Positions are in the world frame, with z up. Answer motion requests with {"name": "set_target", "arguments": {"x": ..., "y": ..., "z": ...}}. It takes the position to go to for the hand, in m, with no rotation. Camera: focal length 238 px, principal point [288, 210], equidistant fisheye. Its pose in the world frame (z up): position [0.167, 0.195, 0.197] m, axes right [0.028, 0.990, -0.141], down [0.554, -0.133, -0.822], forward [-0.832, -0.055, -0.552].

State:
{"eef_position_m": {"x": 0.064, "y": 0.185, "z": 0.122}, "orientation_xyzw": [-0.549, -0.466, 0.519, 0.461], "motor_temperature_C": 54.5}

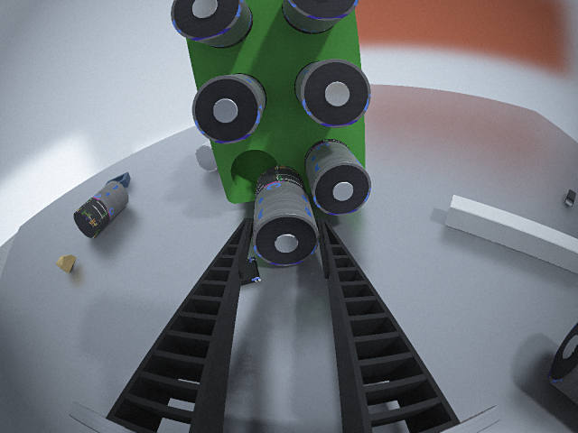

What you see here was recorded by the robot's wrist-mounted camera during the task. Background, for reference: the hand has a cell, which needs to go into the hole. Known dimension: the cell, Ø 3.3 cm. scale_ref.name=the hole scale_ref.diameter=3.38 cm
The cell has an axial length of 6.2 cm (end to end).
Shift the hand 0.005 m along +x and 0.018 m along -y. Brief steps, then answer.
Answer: Now at {"x": 0.064, "y": 0.185, "z": 0.122}
Move by {"x": 0.005, "y": -0.018, "z": 0.000}
x: 0.064 + 0.005 = 0.069
y: 0.185 - 0.018 = 0.167
z: 0.122 + 0.000 = 0.122
Final answer: {"name": "set_target", "arguments": {"x": 0.069, "y": 0.167, "z": 0.122}}
